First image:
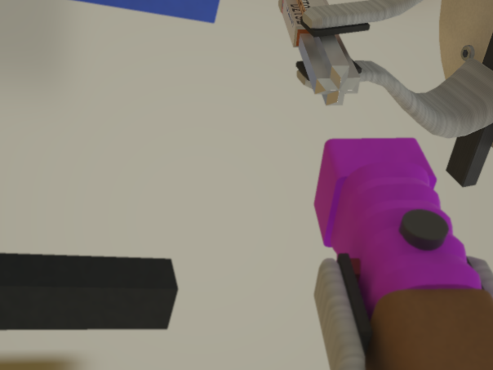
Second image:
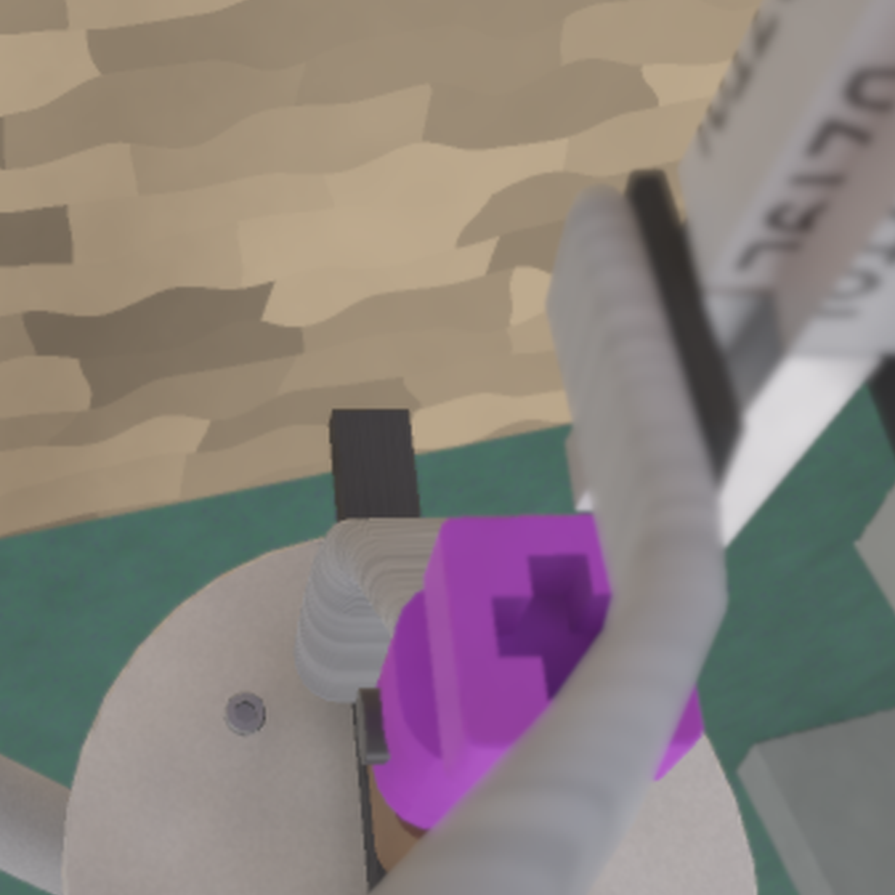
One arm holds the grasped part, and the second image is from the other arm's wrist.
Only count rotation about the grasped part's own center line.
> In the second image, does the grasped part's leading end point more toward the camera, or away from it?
Toward
